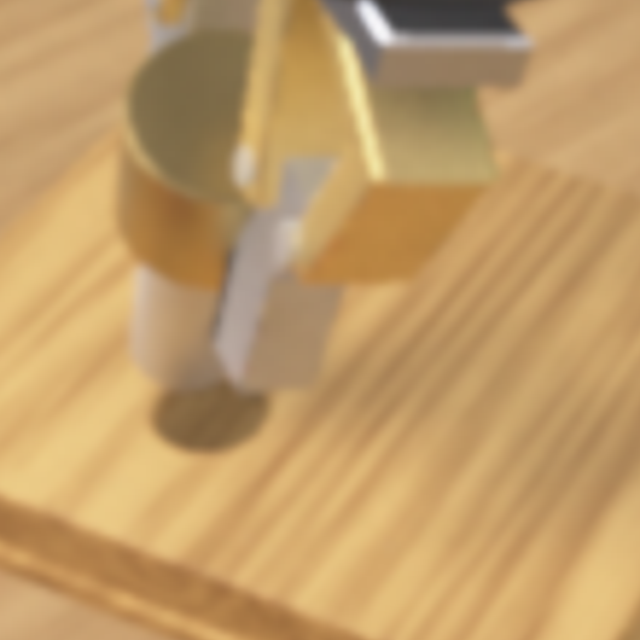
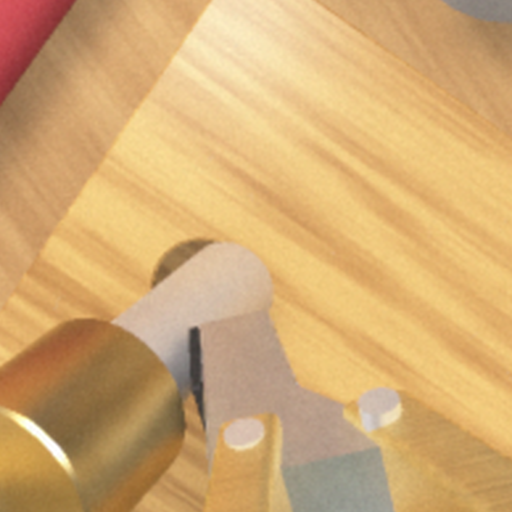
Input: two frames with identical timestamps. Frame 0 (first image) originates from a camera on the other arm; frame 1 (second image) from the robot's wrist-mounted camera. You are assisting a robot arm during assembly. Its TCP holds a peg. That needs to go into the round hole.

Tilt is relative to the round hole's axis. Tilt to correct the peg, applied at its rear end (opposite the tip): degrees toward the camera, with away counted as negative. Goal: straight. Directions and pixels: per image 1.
-25°

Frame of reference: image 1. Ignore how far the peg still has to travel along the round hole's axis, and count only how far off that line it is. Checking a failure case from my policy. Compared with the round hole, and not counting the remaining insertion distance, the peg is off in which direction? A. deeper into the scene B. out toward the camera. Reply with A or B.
A

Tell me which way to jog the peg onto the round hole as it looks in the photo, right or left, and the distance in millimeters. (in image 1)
Right, 2.8 millimeters

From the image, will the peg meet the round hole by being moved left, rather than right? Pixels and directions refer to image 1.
No

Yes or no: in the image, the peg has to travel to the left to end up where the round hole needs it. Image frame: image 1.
No

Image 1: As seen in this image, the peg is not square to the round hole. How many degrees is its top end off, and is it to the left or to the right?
7 degrees, to the right
